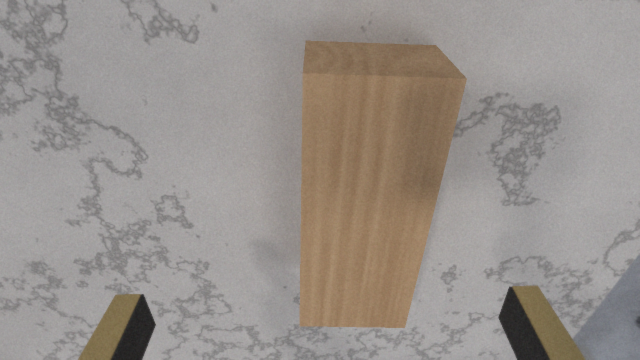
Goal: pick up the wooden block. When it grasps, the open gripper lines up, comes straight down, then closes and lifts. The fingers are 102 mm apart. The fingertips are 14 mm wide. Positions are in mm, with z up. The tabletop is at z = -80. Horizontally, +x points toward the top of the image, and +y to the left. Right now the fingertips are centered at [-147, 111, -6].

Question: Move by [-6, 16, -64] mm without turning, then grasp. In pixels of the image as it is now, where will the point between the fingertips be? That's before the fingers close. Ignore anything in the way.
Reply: [287, 193]

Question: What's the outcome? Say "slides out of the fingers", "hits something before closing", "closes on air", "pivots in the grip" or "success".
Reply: hits something before closing
